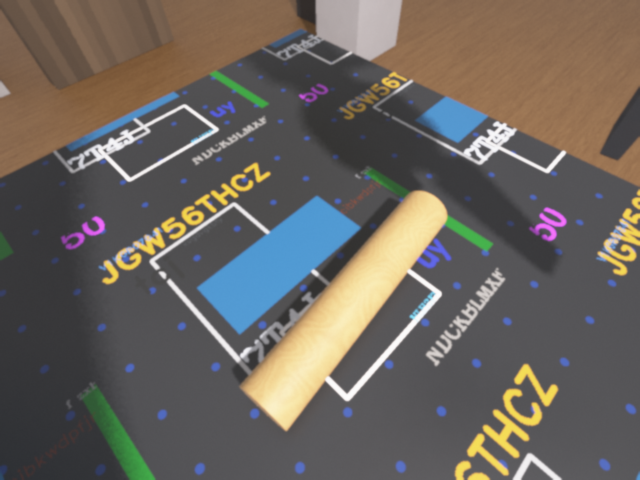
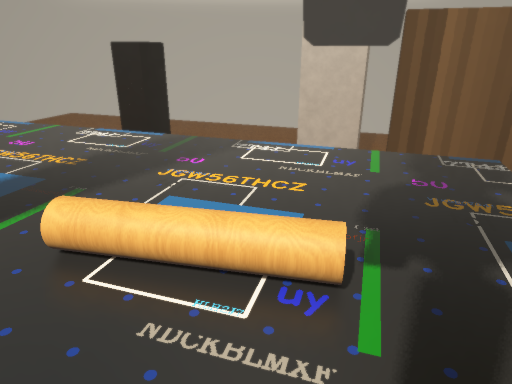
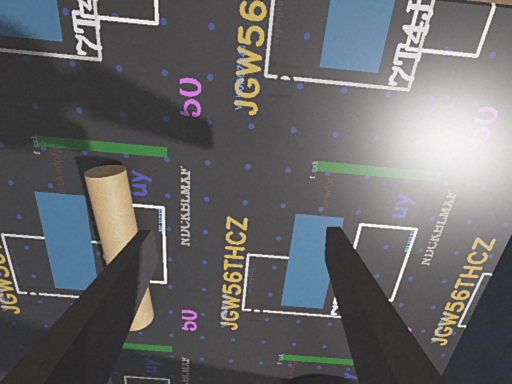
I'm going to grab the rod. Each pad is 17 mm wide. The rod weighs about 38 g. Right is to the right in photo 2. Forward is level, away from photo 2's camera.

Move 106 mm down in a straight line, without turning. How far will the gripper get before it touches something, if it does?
About 90 mm
